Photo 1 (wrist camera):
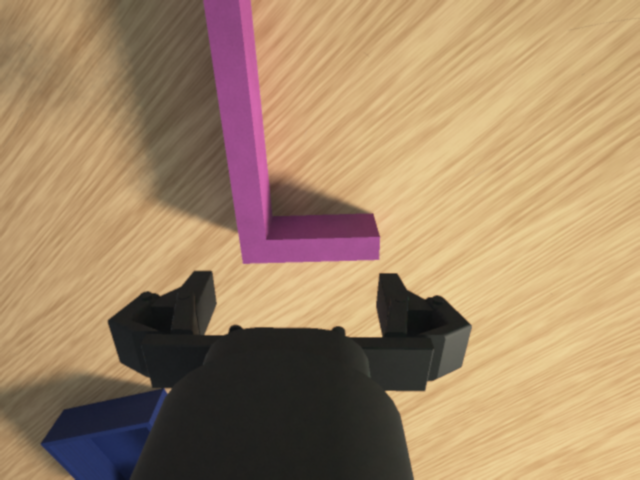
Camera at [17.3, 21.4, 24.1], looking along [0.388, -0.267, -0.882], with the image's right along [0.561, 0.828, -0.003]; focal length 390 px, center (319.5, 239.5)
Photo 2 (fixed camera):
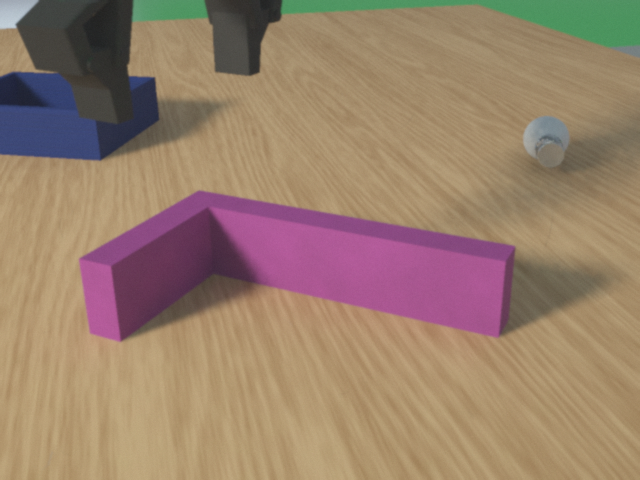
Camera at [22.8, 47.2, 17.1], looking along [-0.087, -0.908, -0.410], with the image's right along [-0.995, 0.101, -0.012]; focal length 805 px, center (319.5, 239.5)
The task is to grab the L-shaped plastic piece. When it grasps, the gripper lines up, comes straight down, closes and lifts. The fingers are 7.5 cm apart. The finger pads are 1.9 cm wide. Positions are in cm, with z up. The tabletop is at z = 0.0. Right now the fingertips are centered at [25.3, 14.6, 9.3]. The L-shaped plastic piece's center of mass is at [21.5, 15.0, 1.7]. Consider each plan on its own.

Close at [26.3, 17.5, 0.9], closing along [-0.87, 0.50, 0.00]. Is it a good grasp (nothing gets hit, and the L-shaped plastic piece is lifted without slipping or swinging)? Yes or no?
Yes

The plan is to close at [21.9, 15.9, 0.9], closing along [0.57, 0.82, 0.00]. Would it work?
Yes.

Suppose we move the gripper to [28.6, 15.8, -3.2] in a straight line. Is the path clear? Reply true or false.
false

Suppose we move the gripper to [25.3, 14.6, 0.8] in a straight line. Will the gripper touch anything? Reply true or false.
true

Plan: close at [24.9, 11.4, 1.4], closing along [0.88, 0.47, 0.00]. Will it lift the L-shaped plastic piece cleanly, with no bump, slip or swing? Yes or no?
No

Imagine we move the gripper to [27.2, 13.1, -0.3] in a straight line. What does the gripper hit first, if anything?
The L-shaped plastic piece

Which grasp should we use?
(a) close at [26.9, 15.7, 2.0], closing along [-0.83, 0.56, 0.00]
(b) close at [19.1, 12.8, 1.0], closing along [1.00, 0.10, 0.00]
(a)

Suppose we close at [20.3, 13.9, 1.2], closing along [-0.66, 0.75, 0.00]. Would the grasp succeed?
No

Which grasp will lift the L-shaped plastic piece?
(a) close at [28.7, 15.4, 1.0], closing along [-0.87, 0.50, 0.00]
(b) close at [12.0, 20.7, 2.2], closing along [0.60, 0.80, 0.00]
(a)

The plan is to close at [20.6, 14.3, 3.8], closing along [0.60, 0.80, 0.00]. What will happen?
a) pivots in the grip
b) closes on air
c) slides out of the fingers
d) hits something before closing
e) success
b
